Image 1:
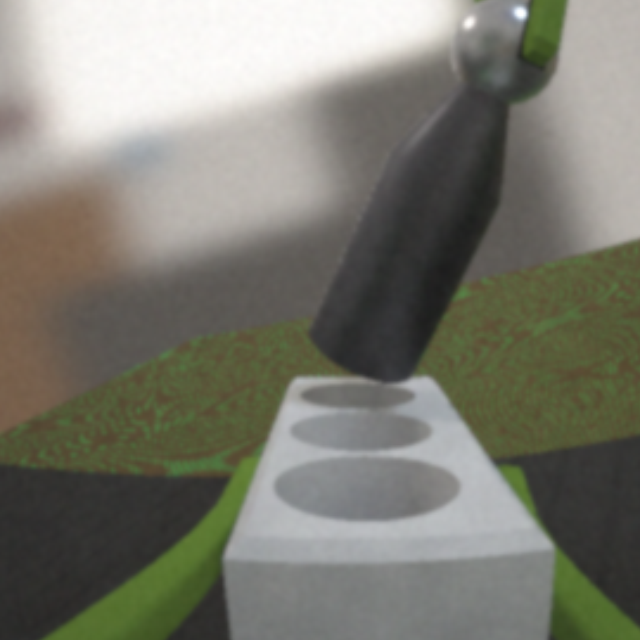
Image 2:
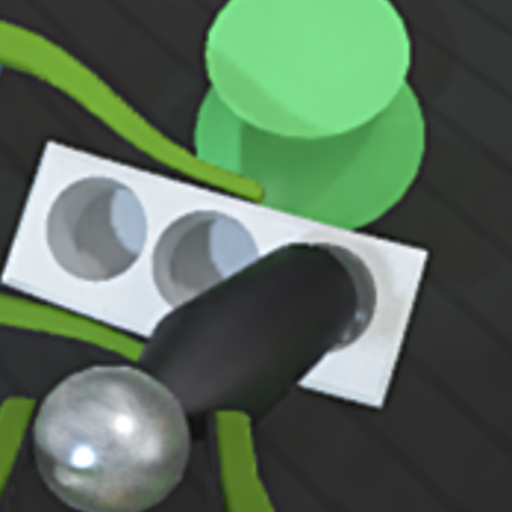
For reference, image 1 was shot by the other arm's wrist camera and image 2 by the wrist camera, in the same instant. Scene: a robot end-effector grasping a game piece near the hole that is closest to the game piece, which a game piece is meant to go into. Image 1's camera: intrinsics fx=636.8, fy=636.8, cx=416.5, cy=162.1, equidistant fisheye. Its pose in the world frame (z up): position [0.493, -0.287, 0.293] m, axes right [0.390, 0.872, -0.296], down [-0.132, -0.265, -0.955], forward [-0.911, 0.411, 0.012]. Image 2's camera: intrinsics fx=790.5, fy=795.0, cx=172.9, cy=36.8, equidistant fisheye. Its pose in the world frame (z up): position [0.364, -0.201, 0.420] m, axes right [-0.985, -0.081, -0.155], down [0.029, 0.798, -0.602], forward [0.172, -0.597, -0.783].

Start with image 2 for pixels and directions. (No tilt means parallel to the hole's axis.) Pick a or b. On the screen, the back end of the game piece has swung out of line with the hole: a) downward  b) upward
a
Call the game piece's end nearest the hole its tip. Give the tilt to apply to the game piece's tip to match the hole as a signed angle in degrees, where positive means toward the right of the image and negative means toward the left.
-22°
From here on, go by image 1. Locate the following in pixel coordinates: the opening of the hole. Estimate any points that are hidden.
(357, 394)
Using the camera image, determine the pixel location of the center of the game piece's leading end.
(360, 352)
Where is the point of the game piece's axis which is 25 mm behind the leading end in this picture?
(410, 248)
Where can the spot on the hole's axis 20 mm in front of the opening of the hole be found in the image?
(357, 304)
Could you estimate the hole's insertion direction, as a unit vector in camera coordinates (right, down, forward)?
[0.00, 0.99, -0.13]
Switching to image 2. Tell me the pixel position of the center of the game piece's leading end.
(304, 296)
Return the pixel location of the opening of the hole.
(320, 298)
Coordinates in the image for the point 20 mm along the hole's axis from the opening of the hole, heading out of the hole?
(320, 299)
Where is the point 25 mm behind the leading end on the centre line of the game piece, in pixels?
(251, 338)
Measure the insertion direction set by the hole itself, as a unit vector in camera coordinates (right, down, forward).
[0.18, 0.32, 0.93]
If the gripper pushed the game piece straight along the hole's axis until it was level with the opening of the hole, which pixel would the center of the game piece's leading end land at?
(305, 296)
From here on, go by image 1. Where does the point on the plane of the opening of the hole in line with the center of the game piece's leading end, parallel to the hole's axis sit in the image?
(360, 398)
